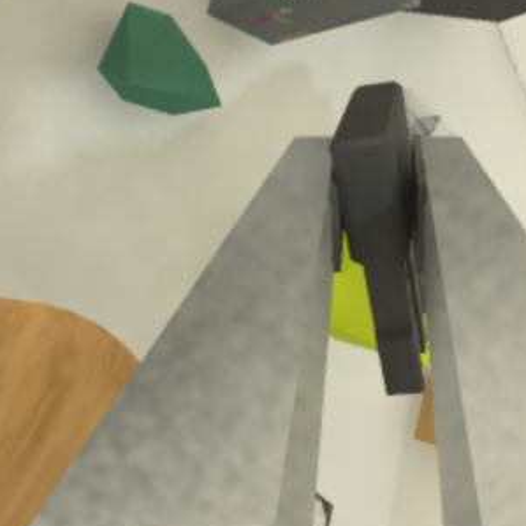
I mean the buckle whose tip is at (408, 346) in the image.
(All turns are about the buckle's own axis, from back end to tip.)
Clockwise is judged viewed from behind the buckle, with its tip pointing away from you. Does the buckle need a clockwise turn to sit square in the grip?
no

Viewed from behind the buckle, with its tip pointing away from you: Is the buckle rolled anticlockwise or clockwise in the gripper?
clockwise

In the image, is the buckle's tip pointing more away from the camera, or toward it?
away

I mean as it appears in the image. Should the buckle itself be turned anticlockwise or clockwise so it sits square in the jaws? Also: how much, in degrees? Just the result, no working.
4.7° anticlockwise
